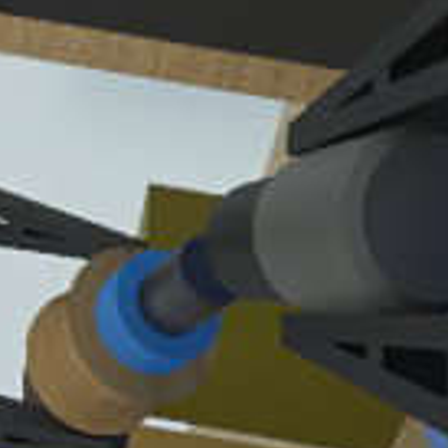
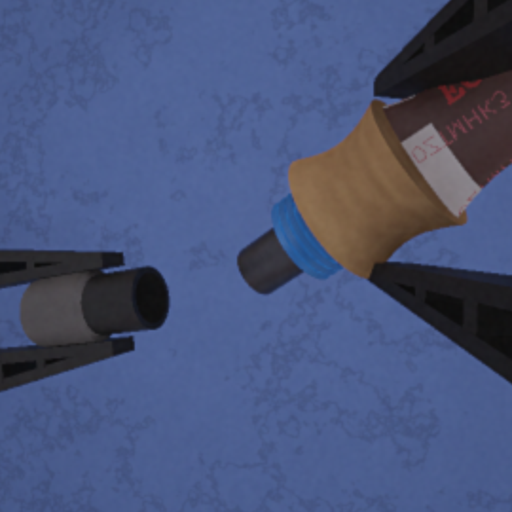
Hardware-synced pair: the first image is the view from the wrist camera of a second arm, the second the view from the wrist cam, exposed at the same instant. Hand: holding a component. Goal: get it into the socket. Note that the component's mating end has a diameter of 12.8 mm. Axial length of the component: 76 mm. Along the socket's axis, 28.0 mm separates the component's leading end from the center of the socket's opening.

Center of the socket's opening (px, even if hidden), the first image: (261, 241)
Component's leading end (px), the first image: (212, 269)
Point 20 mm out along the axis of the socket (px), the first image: (204, 249)
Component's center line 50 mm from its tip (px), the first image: (90, 364)
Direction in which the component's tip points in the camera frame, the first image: [0.35, -0.40, -0.85]
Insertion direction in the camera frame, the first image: [0.22, -0.04, -0.98]
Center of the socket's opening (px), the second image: (151, 297)
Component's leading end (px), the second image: (254, 272)
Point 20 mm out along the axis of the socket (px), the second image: (218, 288)
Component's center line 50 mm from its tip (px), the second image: (431, 151)
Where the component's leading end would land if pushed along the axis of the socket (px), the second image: (160, 286)
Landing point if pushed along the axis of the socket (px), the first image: (293, 262)
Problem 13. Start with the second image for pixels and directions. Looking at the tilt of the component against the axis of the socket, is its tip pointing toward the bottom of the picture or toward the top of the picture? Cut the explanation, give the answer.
Down
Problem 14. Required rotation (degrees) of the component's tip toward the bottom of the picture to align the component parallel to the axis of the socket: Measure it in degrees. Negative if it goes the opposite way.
-22
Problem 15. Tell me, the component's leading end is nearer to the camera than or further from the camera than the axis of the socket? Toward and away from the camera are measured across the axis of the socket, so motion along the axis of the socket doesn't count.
Further
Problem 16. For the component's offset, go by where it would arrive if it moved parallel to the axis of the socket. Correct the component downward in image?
Yes
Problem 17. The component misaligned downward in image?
No
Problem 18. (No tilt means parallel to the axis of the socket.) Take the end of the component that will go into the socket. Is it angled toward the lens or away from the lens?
Away from the lens
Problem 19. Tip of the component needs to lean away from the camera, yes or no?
No
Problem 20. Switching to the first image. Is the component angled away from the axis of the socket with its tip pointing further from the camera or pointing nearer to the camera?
Further
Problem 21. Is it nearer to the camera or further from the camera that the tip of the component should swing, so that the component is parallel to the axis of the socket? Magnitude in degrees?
Nearer, 12°
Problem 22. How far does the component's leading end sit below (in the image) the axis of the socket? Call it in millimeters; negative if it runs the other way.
3.2
